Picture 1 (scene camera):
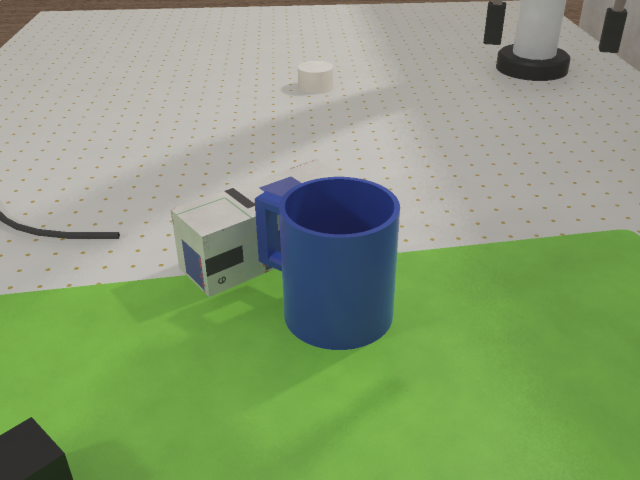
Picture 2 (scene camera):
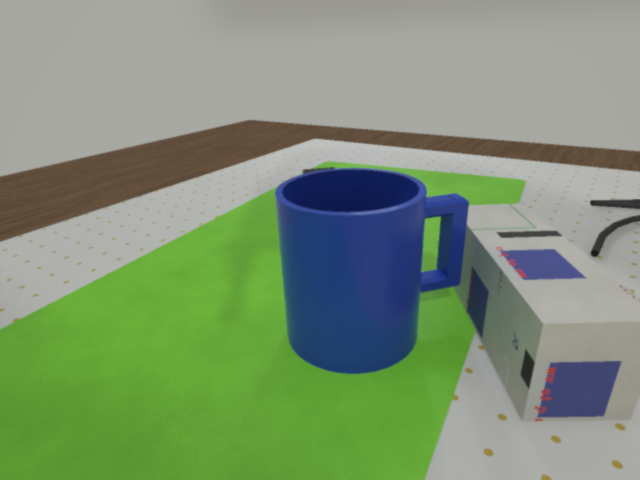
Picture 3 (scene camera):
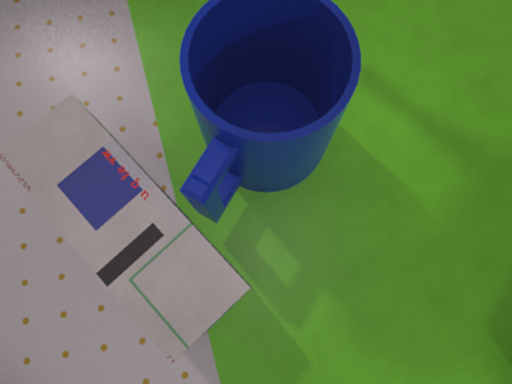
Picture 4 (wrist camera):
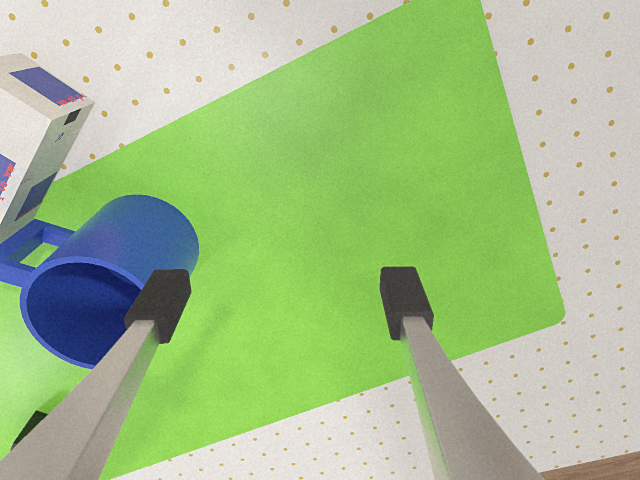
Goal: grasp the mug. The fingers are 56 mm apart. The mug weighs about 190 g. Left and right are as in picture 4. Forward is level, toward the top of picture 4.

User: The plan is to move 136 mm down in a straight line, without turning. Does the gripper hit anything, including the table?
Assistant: No
